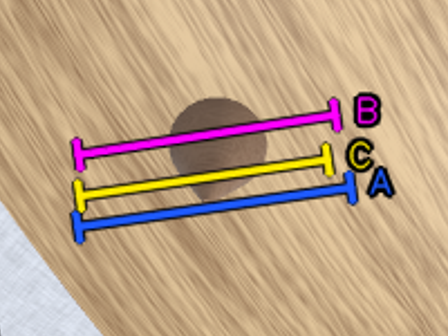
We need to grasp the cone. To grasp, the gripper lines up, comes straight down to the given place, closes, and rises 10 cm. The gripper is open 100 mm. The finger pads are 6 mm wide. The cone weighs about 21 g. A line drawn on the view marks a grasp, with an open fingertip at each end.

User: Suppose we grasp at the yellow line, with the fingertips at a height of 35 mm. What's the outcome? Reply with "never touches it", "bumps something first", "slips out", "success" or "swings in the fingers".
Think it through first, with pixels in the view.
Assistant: Open fingertips: (79, 196) and (327, 159)
Way in: clear.
The fingers overlap it by 32 mm from their tips.
Width at the pads: 22 mm
Once gripped, the pads press on it about 15° from head-on.
Weight: about 21 g
Center of mass: (215, 157), 3 mm horizontally from the middle of where it's gripped
The pads can hold that.
Answer: success
